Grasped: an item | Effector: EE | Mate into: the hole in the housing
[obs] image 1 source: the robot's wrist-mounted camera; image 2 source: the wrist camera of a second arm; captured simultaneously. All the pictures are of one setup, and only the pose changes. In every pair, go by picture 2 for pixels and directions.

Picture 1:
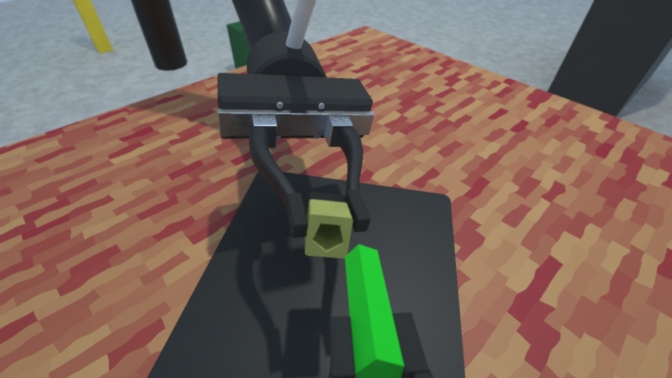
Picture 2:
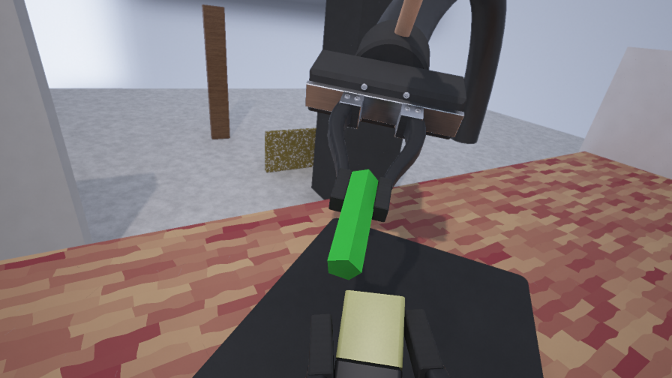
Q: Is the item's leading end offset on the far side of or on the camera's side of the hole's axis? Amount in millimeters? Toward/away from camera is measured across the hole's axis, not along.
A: 5 mm to the far side
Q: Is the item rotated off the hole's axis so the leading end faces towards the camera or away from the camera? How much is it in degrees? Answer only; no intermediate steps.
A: 9 degrees towards
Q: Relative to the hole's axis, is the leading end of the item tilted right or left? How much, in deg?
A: 3 degrees left
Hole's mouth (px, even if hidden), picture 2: (375, 303)
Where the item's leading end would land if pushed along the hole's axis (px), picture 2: (337, 301)

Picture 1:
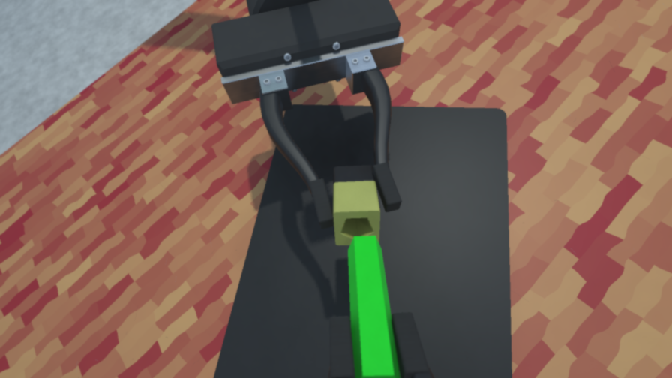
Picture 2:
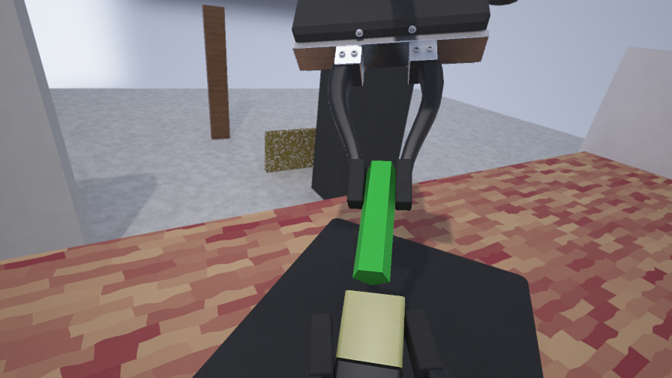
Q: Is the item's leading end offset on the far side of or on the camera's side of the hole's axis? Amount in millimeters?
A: 1 mm to the far side
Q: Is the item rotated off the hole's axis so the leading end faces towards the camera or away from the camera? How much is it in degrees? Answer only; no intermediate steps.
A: 0 degrees
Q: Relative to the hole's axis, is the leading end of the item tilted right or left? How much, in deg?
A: 0 degrees
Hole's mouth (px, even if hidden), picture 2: (375, 303)
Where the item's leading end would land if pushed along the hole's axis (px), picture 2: (368, 303)

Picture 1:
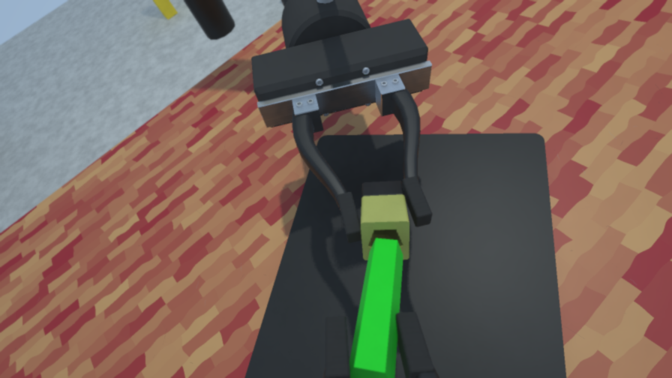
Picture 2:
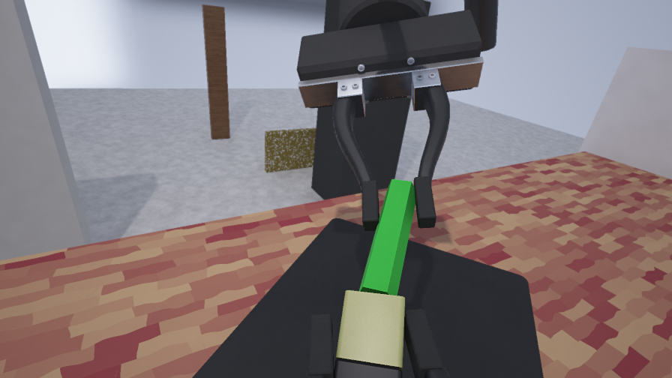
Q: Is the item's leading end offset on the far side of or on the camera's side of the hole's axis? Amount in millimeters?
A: 2 mm to the far side
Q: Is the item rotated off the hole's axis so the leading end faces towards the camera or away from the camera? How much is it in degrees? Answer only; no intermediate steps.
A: 3 degrees towards
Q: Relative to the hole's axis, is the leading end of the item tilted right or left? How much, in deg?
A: 8 degrees left
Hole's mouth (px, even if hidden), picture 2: (375, 303)
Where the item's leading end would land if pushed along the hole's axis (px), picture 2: (375, 305)

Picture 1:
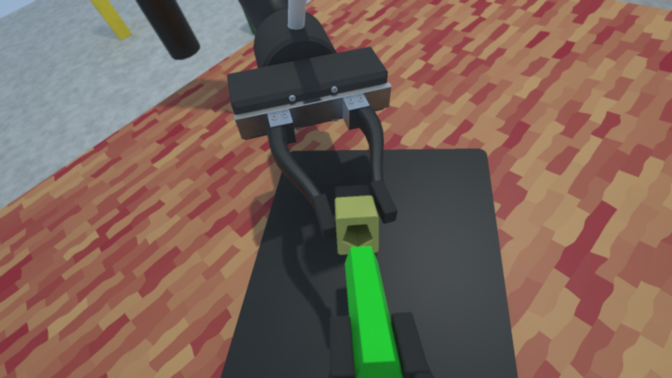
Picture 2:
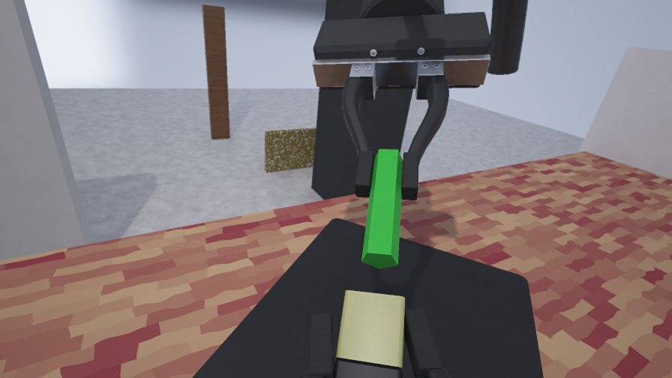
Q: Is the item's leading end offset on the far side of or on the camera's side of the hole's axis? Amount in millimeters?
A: 0 mm
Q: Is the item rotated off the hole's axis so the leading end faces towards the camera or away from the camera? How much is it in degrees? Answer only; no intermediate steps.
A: 0 degrees
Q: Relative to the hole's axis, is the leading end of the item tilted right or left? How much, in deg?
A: 0 degrees
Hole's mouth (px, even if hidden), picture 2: (375, 303)
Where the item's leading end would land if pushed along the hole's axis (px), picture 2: (375, 303)

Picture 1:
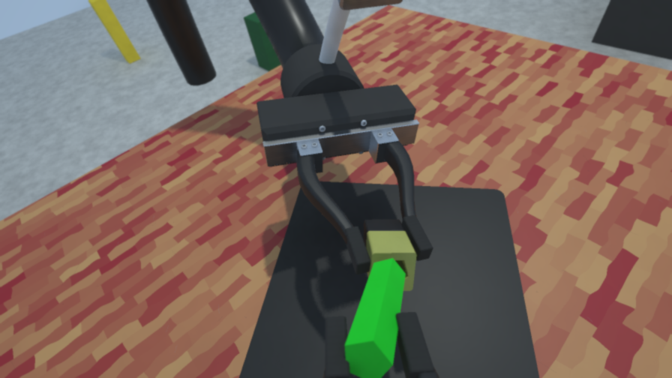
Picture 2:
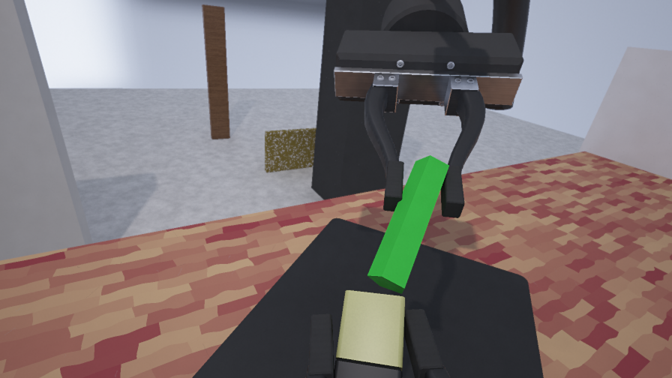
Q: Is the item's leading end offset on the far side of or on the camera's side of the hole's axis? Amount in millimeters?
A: 5 mm to the camera's side
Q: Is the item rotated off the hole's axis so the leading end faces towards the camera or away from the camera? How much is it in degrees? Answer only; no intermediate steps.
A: 7 degrees away
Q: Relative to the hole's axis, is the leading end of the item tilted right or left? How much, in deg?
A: 17 degrees left
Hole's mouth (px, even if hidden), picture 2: (375, 303)
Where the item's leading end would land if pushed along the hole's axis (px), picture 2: (385, 300)

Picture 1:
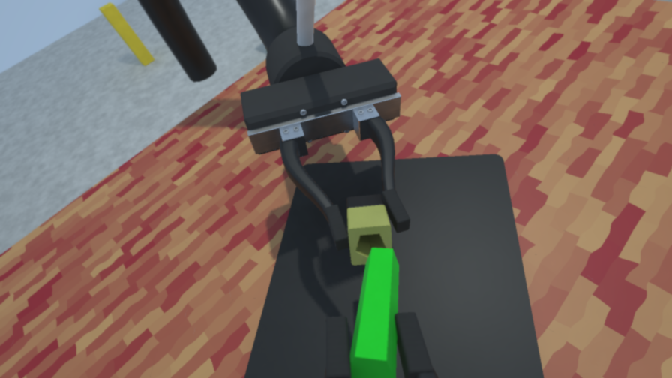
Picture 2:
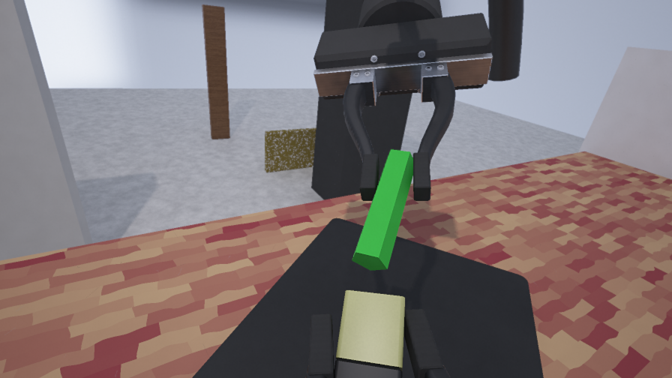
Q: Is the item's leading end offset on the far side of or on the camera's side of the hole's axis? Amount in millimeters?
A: 2 mm to the camera's side
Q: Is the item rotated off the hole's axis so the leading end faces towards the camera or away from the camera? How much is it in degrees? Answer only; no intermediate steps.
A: 1 degree away
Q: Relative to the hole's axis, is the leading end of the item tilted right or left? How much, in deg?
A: 10 degrees left
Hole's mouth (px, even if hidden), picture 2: (375, 303)
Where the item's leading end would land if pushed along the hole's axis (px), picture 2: (364, 300)
